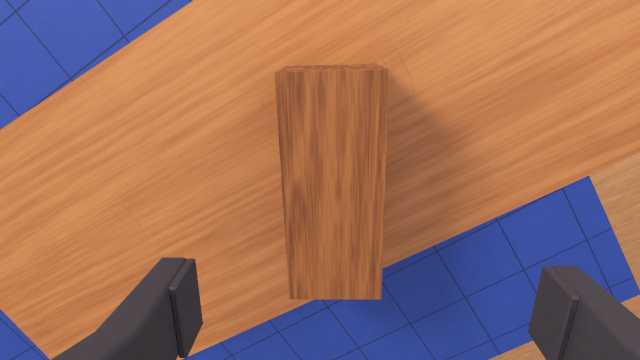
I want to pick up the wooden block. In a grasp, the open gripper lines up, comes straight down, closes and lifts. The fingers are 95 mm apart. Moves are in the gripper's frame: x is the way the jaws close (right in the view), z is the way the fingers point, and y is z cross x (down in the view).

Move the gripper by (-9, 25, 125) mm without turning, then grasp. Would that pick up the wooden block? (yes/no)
no
